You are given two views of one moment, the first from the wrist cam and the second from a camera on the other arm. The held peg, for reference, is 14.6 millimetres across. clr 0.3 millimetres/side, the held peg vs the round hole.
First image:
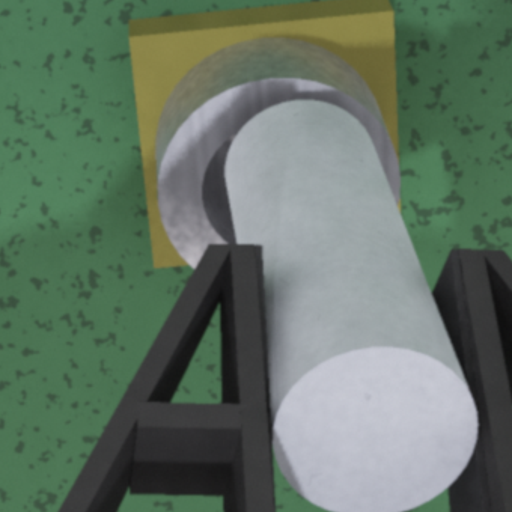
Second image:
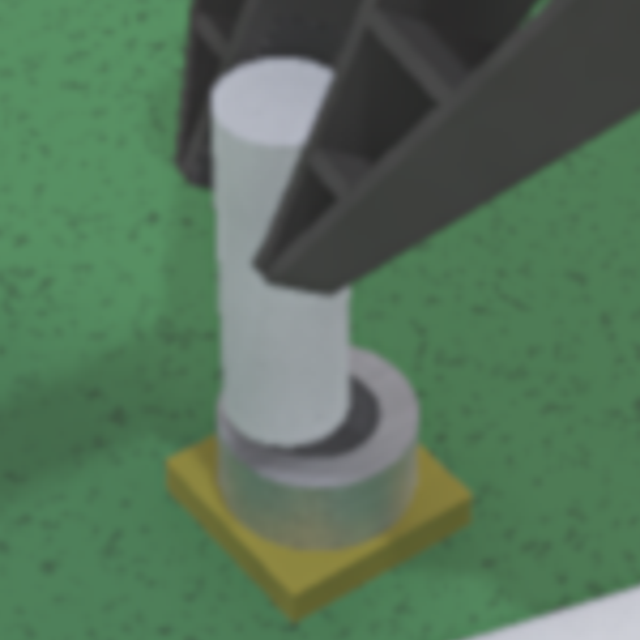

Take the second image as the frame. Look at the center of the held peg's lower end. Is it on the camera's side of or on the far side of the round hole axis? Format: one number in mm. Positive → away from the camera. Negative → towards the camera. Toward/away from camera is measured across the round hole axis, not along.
0.0

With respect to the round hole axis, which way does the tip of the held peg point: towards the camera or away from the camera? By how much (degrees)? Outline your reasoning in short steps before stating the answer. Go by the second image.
If it were straight, the held peg would be seen about 44° from end-on
It's seen about 46° from end-on
Its rear end leans 46 - 44 = 2° away from the camera, so its tip points towards the camera
Final answer: towards, 2°

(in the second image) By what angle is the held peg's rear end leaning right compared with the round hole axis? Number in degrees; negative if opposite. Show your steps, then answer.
Tip at [286, 401]
30 mm back along its center line: [283, 203]
If it were straight, that would be at [282, 208]
The difference has a component of 1.0 px right
At about 9.19 px/mm, that's 1.0 / 9.19 = 0.1 mm
Its rear end leans asin(0.1 / 30) = 0° that way
Final answer: 0

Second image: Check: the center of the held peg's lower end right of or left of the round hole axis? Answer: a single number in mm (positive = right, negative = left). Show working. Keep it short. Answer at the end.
Tip at [286, 401], round hole at [317, 412]
Gap along the axis ≈ 2.0 mm
Pushed straight in, it lands at [286, 413]
Its miss has a component of 31.5 px left
Scale that way ≈ 8.43 px/mm
Offset = 31.5 / 8.43 = 3.7 mm
Final answer: -3.7
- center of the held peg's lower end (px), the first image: [300, 169]
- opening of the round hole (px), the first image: [278, 191]
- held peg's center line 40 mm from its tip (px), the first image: [366, 404]
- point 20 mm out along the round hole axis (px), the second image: [317, 289]
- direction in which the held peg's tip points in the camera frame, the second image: [-0.02, 0.66, 0.75]
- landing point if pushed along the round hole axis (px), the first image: [298, 160]
